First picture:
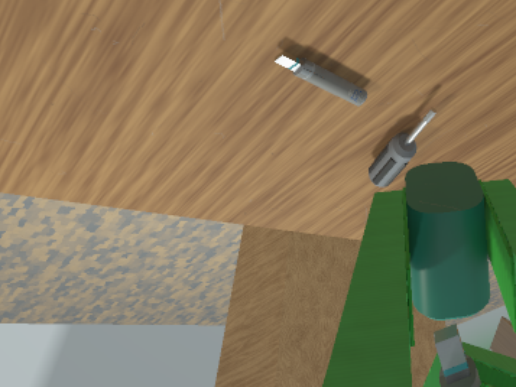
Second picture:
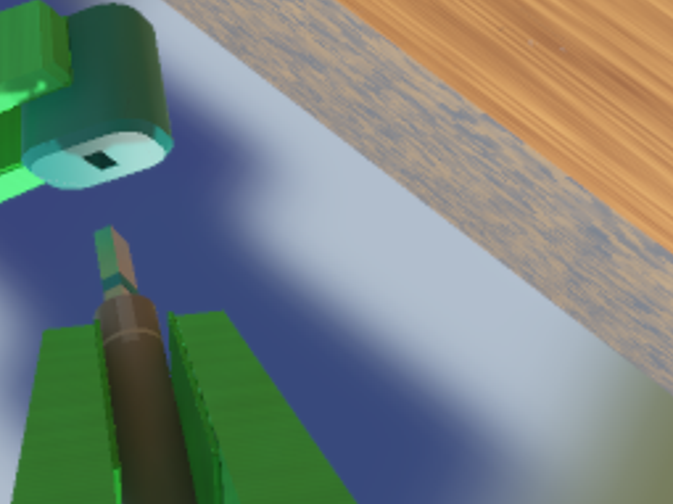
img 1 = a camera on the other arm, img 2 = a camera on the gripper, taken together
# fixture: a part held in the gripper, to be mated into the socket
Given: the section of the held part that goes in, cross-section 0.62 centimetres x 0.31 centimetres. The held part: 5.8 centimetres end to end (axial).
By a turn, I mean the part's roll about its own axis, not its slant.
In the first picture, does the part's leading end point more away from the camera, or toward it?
Toward
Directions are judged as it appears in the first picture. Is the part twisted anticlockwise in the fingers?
No
